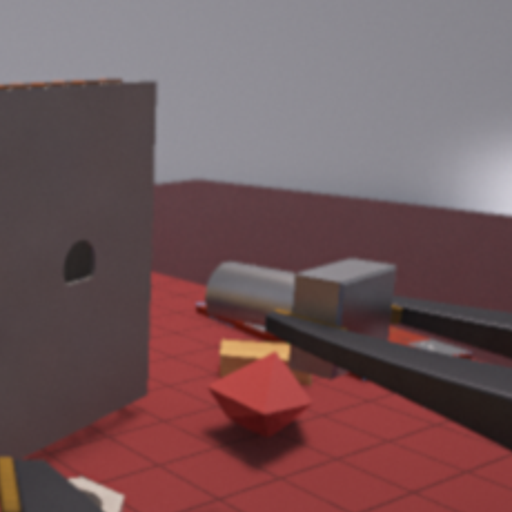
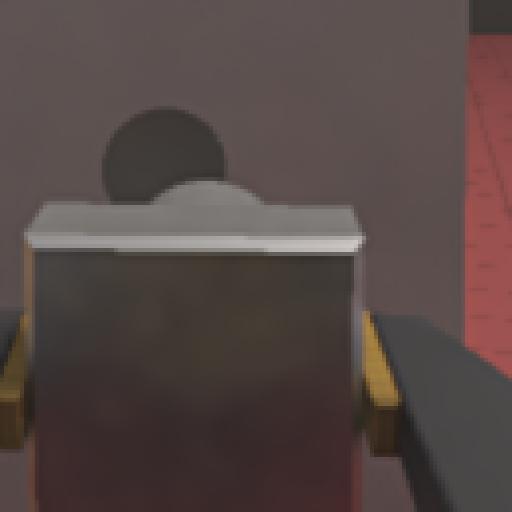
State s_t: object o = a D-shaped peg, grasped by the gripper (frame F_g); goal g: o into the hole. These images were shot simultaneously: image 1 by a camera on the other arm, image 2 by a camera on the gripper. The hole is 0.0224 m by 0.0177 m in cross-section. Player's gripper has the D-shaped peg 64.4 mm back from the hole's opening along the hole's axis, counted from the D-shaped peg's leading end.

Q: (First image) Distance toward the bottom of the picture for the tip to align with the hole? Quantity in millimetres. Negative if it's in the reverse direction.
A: -0.7
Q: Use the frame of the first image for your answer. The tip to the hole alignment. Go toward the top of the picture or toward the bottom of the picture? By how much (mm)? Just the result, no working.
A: 0.7 mm up
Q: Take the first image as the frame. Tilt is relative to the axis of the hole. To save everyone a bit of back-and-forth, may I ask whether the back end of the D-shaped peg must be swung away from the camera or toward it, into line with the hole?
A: Away
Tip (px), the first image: (224, 292)
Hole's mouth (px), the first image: (80, 266)
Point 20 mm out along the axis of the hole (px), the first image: (120, 273)
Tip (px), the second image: (207, 265)
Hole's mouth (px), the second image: (164, 170)
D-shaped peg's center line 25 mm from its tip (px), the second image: (201, 322)
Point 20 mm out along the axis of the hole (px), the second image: (176, 192)
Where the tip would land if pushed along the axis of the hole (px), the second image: (161, 173)
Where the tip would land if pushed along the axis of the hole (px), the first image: (79, 268)
